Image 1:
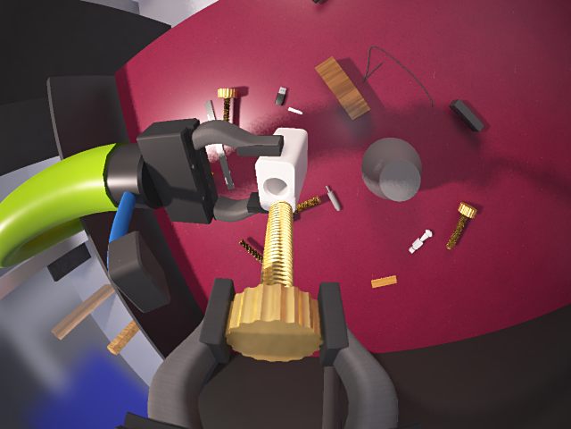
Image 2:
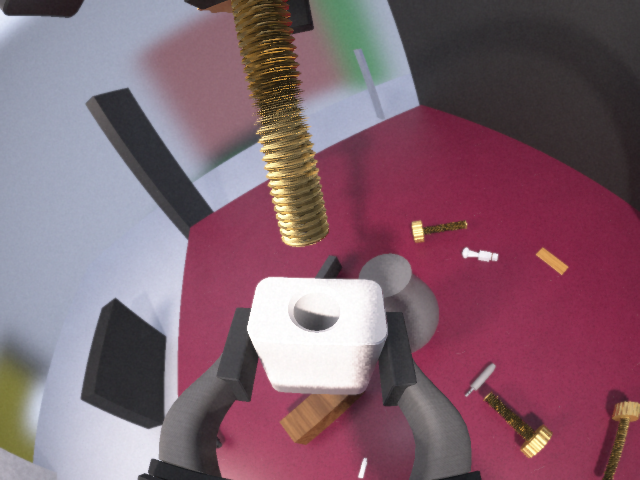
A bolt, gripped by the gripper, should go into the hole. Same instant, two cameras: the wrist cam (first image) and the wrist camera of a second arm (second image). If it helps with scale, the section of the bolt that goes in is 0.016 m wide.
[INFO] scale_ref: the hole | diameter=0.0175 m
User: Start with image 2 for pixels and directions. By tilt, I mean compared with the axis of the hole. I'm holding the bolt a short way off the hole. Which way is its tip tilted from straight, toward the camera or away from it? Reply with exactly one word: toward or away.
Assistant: toward

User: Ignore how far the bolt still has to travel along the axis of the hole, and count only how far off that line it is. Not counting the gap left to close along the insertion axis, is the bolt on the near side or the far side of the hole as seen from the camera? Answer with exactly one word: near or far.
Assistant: far

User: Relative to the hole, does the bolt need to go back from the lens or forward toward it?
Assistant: Forward toward the lens, 10.4 mm.

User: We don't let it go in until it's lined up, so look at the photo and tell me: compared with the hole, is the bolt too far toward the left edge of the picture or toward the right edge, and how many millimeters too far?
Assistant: Toward the left edge, 2.7 mm

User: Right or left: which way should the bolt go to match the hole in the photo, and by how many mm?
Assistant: Right, 2.7 mm

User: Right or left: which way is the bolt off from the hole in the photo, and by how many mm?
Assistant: Left, 2.7 mm

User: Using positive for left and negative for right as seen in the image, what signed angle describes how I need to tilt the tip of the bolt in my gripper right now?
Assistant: 9°
